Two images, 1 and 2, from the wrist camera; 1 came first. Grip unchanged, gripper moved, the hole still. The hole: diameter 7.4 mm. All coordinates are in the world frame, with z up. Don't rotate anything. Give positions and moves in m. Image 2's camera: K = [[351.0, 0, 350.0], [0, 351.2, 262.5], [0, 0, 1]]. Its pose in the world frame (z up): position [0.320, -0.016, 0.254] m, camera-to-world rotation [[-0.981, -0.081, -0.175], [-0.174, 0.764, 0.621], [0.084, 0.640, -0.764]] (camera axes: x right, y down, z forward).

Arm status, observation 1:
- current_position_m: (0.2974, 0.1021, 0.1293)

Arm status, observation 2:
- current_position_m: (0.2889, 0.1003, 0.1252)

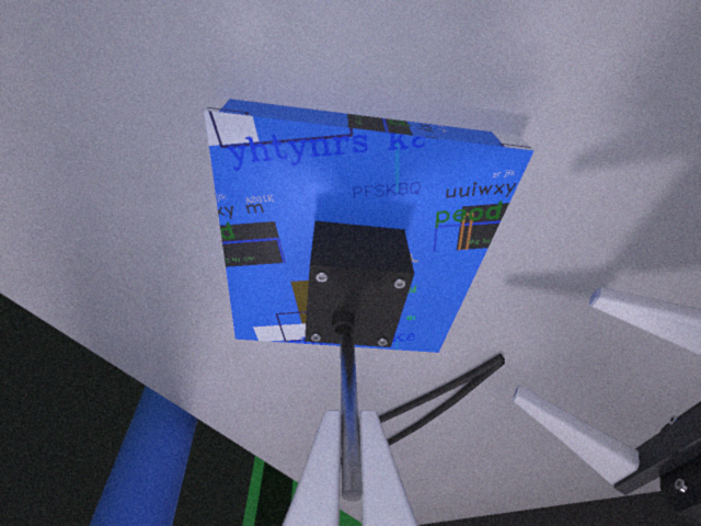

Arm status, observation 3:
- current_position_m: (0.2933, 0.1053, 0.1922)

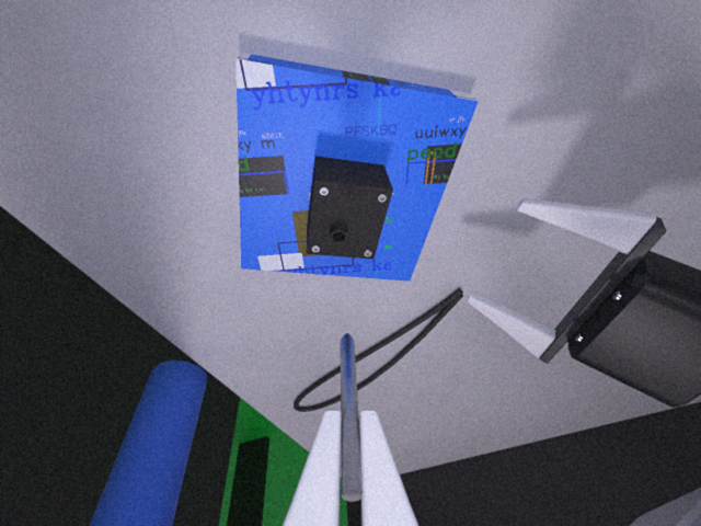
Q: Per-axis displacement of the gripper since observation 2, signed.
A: (0.0044, 0.0050, 0.0670)
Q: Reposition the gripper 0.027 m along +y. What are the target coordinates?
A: (0.2933, 0.1323, 0.1922)
